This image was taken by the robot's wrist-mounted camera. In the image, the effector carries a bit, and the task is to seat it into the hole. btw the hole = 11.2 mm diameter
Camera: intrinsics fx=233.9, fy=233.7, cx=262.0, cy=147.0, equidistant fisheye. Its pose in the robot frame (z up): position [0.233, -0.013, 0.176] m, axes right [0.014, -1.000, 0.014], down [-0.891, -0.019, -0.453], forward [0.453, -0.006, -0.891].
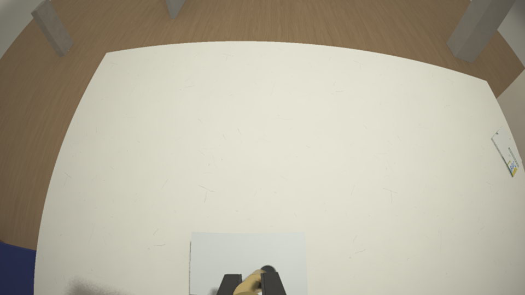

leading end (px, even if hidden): (259, 276)
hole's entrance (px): (267, 273)
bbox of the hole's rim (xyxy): [259, 265, 276, 281]
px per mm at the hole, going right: 1.5
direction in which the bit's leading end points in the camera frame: [0.05, 0.43, 0.90]
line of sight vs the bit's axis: 7.2°

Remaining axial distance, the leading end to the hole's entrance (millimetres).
Hard to tell when looking along the axis: roughly 0 to 13 mm. A look from the side would help.
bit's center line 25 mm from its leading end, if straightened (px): (259, 279)
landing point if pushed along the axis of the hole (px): (259, 276)

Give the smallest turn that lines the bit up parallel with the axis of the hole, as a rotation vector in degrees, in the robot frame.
[4, 2, 0]

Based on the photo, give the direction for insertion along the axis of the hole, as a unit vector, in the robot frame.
[0.00, 0.00, -1.00]

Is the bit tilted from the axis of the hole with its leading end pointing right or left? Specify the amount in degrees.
3.9° right

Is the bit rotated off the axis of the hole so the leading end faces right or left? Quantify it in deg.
3.9° right

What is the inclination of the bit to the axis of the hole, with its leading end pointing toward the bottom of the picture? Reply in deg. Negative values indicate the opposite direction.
-1.5

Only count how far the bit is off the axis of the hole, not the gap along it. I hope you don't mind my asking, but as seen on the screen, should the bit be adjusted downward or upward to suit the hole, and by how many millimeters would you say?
Upward, 1.7 mm

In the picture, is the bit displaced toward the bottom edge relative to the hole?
Yes

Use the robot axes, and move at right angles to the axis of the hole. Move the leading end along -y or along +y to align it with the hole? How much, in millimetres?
5.2 mm -y

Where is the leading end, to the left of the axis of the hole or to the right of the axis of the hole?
left

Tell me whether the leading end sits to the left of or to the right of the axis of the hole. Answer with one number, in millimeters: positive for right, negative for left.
-5.2
